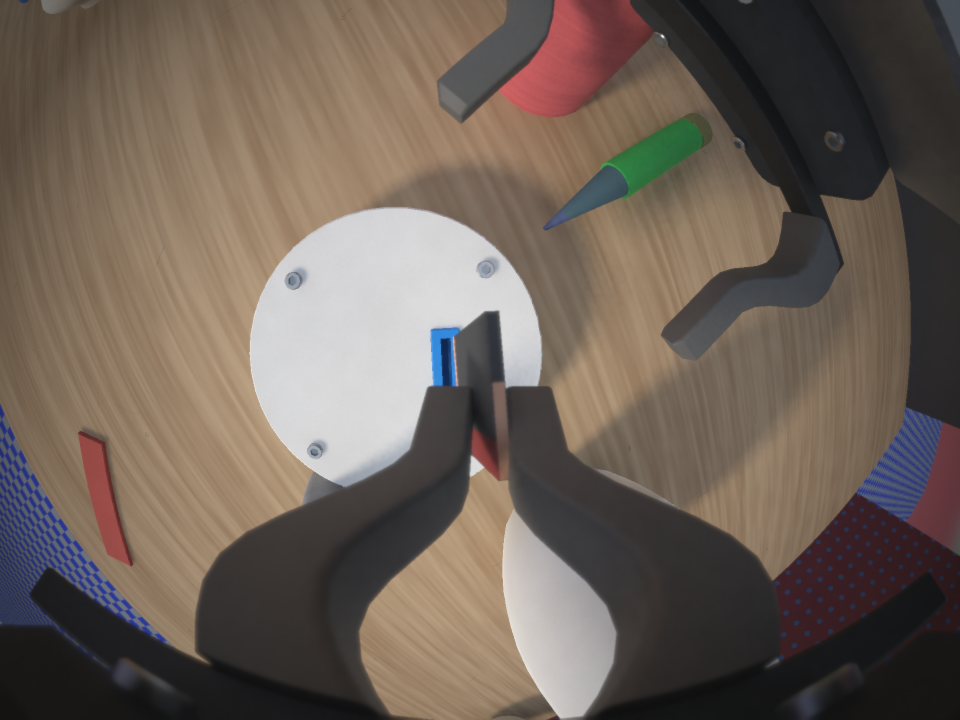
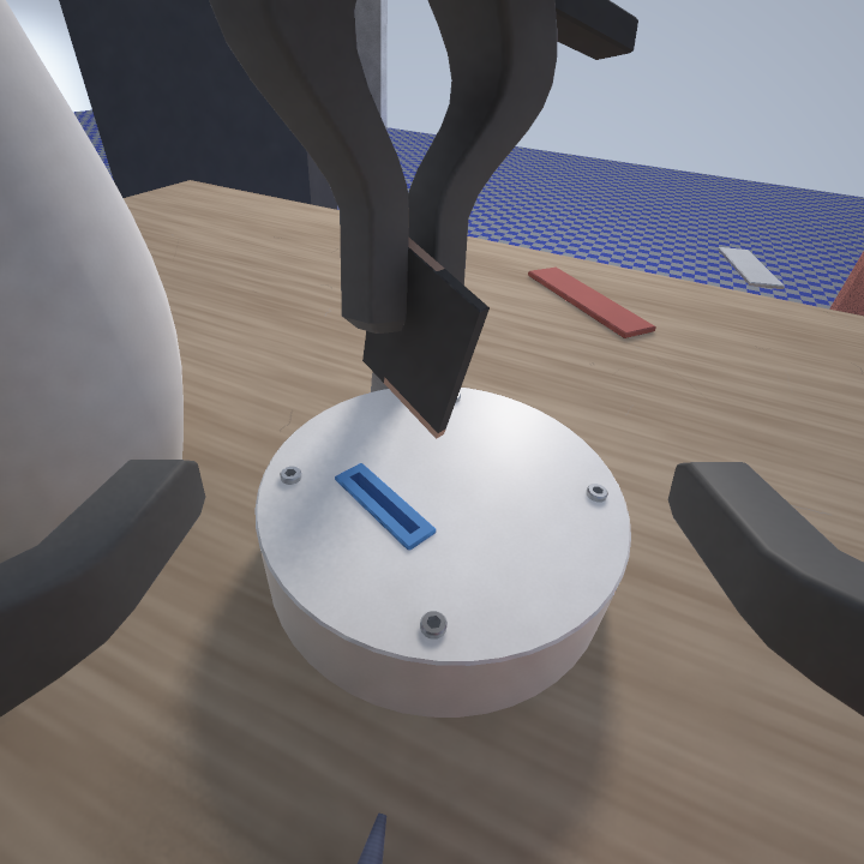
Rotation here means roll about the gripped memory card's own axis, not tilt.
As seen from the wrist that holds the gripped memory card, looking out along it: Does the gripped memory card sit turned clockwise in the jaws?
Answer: No
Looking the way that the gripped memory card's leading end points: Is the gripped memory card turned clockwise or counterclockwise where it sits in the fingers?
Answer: Counterclockwise
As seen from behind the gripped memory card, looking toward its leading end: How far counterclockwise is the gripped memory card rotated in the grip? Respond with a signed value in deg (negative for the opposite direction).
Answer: 5.1
